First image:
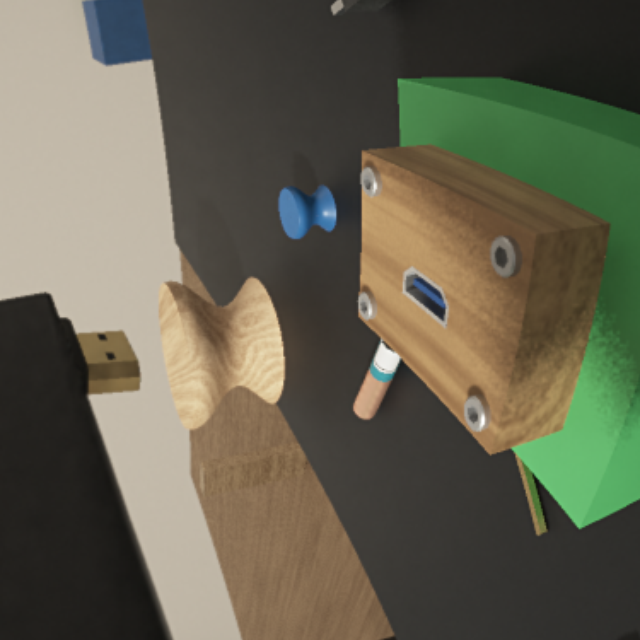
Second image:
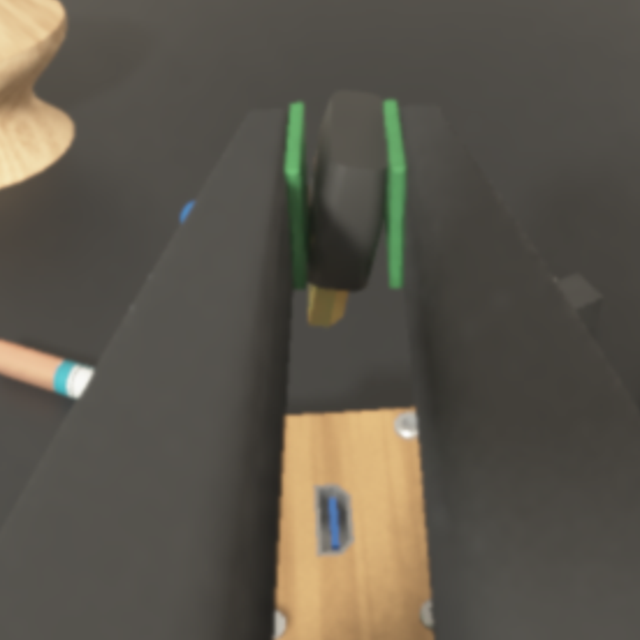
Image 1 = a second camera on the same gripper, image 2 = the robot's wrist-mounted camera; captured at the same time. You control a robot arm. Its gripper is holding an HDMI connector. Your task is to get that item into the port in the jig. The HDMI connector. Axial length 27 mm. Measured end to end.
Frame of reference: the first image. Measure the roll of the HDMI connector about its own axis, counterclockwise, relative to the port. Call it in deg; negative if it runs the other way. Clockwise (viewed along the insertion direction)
-3
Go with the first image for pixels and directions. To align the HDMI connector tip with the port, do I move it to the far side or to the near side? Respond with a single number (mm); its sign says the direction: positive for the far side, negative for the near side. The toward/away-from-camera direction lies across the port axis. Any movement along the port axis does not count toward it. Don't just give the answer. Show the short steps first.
The first image: tip at (130, 356), port at (425, 293)
The second image: tip at (326, 289), port at (333, 518)
Let g be the gap along the axis, d the offset away from the first image's camera, and s the offset downward in the first image
s ≈ 1.5 mm
In the first image it looks 49.1 mm out along the axis: 0.84 g + 0.55 d = 49.1
In the second image it looks 0.3 mm across the axis (right is positive): -0.51 d - 0.86 s = 0.3
Solving: g = 60.5 mm, d = -3.1 mm
Final answer: 3.1
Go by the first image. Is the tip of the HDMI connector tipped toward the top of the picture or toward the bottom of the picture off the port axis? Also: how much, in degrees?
6° down
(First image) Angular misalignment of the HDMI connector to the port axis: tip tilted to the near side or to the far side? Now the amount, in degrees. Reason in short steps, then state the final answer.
If it were straight, the HDMI connector would be seen about 85° from end-on
It's seen about 75° from end-on
Its tail end leans 85 - 75 = 10° to the near side, so its tip points to the far side
Final answer: 10° to the far side
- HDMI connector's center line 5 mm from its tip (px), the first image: (101, 358)
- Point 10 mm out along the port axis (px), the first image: (384, 301)
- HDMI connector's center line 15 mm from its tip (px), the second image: (343, 205)
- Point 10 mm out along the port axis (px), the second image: (332, 488)
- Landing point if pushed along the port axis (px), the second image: (336, 534)
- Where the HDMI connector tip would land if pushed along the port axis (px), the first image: (435, 299)
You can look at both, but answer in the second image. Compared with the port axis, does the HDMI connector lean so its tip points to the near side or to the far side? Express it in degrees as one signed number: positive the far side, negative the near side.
5
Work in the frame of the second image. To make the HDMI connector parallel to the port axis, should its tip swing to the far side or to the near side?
Near side
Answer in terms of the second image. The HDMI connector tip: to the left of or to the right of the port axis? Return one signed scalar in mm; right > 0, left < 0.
0.3
